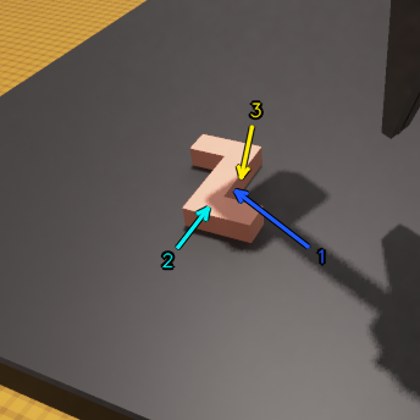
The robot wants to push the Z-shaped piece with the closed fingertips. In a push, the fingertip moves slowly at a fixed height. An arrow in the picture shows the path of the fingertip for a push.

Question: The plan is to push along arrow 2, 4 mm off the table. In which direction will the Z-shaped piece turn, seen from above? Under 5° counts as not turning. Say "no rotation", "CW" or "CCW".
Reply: no rotation

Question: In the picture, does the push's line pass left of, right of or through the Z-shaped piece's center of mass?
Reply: Through it

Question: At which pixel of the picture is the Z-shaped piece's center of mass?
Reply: [225, 184]

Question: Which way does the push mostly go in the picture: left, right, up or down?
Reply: up
